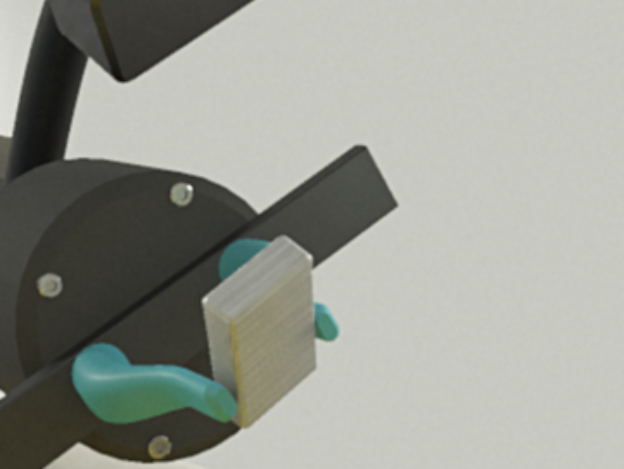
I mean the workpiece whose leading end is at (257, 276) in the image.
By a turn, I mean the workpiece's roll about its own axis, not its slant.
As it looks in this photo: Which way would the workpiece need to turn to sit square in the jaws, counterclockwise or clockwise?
Clockwise
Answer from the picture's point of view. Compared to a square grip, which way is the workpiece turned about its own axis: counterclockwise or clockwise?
Counterclockwise
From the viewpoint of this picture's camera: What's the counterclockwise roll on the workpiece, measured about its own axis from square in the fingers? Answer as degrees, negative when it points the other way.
6
